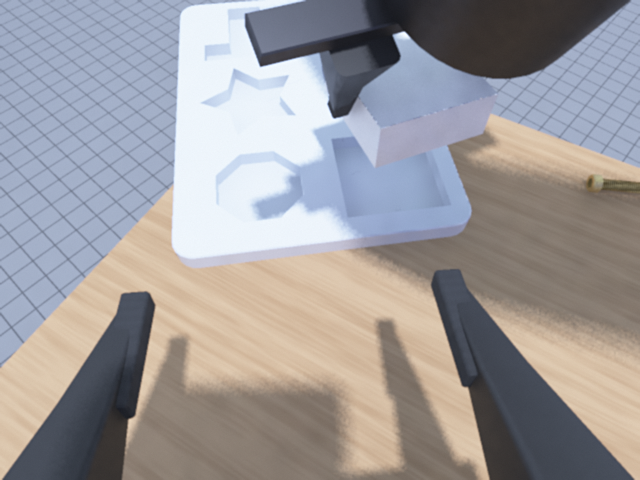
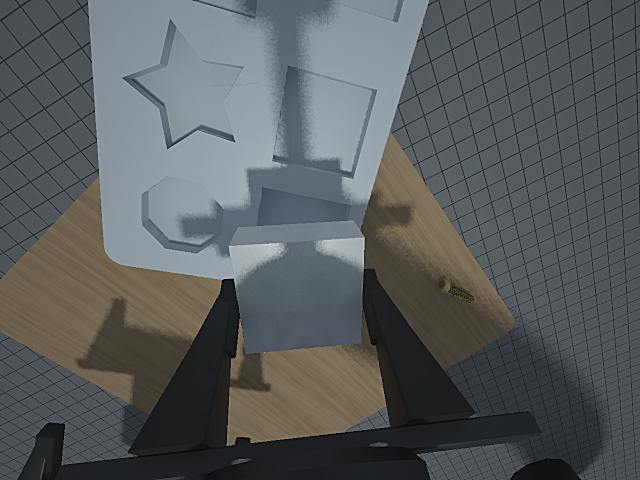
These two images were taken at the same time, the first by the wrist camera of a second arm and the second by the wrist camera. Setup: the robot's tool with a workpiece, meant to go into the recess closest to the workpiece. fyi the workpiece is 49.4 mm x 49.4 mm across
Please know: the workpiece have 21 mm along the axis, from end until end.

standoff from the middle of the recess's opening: 40.3 mm
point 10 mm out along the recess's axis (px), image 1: (391, 157)
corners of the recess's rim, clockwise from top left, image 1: (331, 138), (423, 129), (451, 205), (347, 217)
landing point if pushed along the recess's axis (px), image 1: (388, 172)
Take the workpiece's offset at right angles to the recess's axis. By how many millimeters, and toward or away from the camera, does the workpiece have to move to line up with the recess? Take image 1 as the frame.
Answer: 1.1 mm away from the camera.
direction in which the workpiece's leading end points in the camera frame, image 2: [-0.09, -0.37, 0.93]
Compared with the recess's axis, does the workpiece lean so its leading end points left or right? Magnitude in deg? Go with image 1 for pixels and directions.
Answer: right, 1°
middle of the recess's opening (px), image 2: (299, 237)
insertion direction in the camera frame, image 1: [-0.01, 0.54, 0.84]
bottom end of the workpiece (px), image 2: (299, 274)
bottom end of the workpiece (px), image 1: (400, 111)
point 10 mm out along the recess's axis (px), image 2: (299, 244)
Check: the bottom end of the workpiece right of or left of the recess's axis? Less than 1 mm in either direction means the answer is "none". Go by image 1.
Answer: none
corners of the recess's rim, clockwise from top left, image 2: (262, 187), (351, 205), (330, 280), (249, 268)
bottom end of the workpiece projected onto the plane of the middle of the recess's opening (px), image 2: (298, 239)
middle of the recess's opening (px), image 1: (388, 170)
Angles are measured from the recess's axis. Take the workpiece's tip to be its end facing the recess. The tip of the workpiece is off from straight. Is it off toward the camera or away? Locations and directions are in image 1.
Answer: toward
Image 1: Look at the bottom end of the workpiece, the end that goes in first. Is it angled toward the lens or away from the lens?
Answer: toward
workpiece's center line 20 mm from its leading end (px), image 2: (301, 298)
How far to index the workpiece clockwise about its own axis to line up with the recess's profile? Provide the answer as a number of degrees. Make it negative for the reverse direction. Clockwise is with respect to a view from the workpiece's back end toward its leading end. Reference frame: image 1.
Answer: 14
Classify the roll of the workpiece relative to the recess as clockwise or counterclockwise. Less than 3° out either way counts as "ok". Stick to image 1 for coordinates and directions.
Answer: counterclockwise
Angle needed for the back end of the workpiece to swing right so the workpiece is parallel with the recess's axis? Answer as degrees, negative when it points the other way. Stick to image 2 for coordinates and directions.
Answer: -1
